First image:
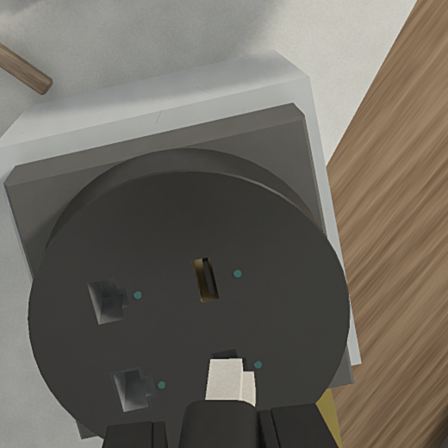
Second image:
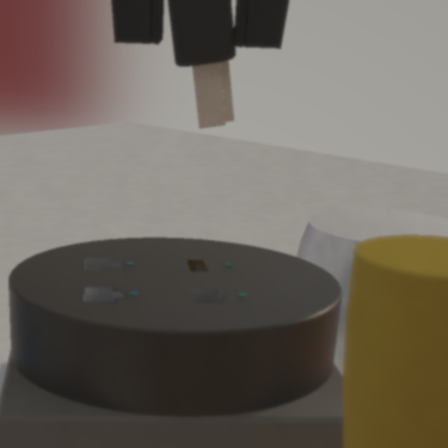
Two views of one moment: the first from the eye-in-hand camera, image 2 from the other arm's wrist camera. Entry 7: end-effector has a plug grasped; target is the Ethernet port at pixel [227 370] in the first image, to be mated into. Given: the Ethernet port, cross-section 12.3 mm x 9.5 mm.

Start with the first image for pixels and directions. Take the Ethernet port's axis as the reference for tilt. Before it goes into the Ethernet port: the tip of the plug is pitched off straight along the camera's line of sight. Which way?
Toward the lens
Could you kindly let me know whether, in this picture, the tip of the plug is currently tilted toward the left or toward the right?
The tip is tilted toward the right.
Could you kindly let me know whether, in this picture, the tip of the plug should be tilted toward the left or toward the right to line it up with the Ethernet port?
The tip should be tilted toward the left.
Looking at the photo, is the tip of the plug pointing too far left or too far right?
It's pointing too far right.
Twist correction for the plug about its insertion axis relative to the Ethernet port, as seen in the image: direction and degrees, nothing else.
counterclockwise 6.3°
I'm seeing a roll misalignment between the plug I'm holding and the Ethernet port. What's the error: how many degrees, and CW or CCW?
6.3° CW
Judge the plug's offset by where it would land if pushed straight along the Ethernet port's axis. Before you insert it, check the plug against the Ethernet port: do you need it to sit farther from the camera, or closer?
Farther
